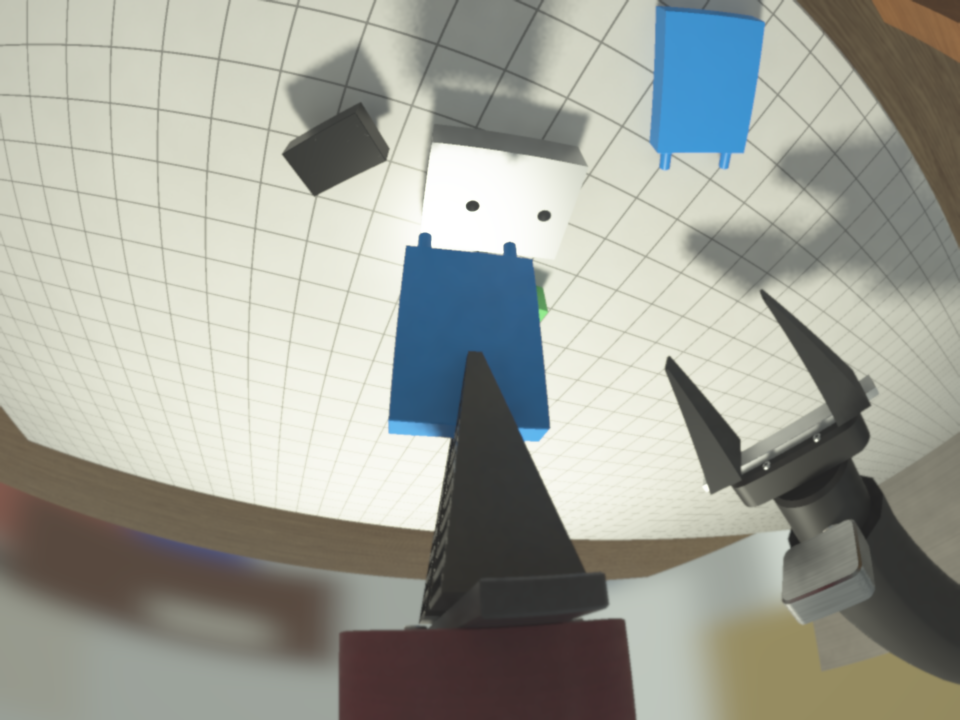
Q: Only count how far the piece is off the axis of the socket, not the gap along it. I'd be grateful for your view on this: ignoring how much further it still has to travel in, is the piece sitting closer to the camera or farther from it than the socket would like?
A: closer

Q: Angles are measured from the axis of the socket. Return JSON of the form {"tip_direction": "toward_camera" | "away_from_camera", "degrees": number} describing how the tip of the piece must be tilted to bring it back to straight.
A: {"tip_direction": "away_from_camera", "degrees": 6.7}

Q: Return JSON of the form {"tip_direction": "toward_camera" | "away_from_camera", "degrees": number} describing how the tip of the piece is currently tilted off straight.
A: {"tip_direction": "toward_camera", "degrees": 6.7}

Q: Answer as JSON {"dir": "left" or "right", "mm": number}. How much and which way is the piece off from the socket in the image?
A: {"dir": "left", "mm": 18.6}

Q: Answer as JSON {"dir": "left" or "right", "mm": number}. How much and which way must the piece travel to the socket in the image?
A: {"dir": "right", "mm": 18.6}

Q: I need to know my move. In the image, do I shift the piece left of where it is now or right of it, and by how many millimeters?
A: Right of it, 18.6 mm

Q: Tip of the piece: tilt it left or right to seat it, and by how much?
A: Left by 2.3°

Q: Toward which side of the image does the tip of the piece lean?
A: Right
